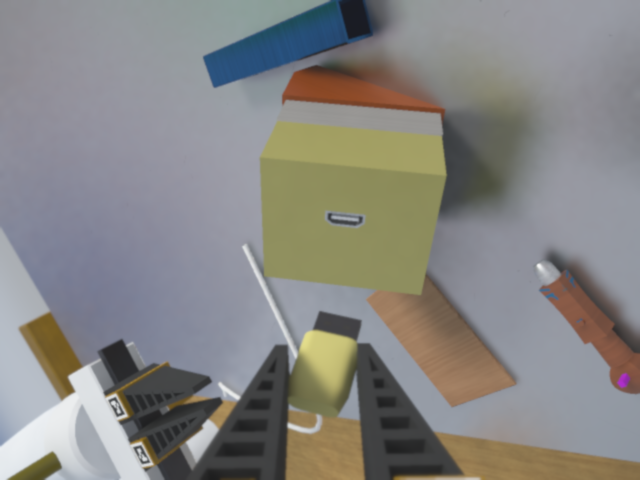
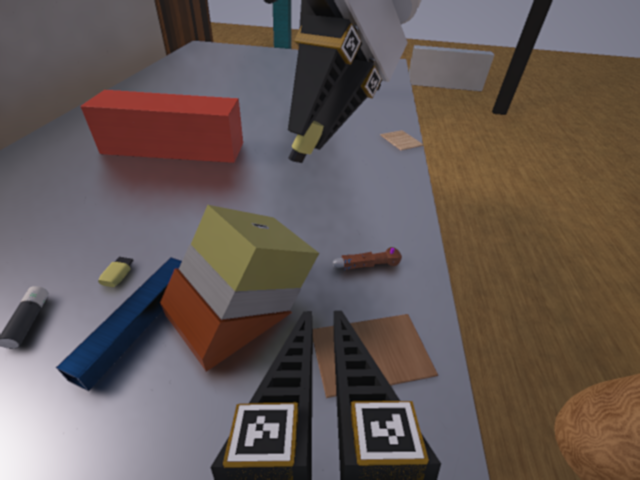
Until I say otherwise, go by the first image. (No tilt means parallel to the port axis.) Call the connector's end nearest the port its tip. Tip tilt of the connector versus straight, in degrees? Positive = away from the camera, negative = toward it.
-9°

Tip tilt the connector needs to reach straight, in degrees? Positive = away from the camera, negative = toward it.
+9°

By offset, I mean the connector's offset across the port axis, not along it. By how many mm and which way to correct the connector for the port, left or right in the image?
4.0 mm left

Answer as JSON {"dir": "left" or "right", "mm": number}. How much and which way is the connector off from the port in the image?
{"dir": "right", "mm": 4.0}

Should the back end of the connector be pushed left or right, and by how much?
Right, 8°

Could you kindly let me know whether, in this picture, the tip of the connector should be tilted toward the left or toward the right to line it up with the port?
The tip should be tilted toward the left.
